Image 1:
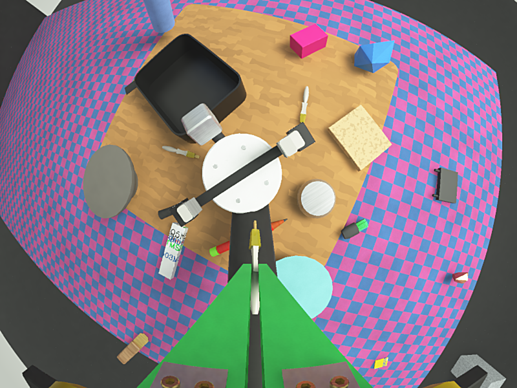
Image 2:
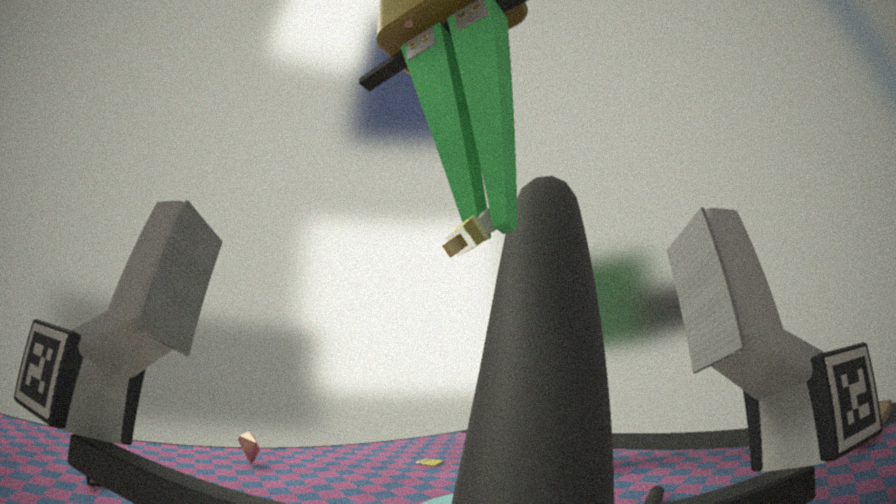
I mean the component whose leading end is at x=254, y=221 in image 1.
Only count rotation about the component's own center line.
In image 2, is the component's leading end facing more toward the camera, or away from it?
Toward

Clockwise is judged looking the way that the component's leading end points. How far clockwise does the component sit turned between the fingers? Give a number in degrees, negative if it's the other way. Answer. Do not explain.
+12

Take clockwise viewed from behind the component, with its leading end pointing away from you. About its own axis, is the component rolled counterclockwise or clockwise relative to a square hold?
Clockwise
